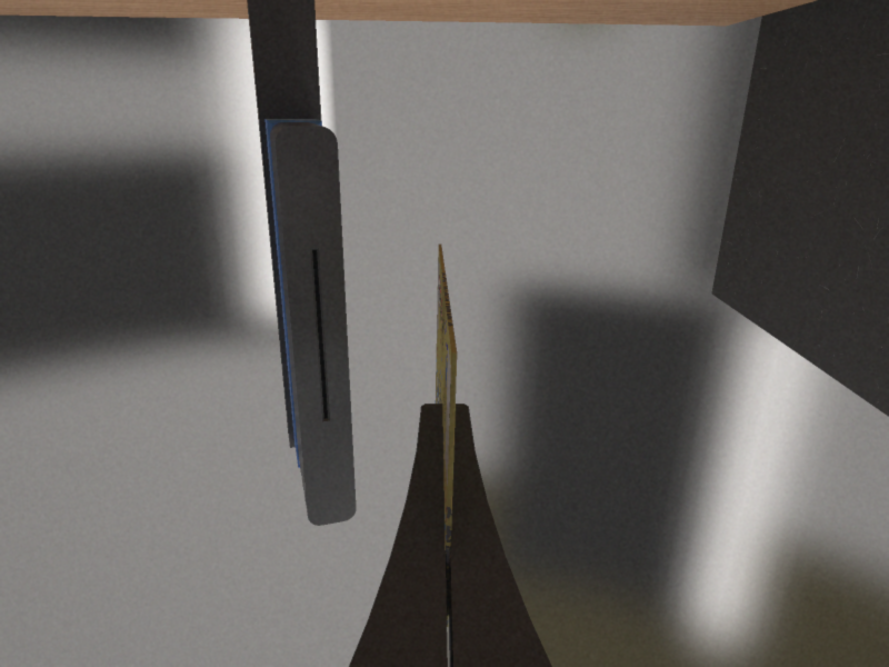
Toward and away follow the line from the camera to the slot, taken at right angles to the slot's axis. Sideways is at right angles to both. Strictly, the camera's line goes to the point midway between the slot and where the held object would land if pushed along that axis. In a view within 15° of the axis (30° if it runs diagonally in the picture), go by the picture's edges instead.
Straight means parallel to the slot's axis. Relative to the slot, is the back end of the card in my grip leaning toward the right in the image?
No
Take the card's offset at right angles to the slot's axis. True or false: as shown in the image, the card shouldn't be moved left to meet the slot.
False
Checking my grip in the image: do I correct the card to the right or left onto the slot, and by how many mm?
Left, 31.4 mm
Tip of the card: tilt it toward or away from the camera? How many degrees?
Toward, 8°
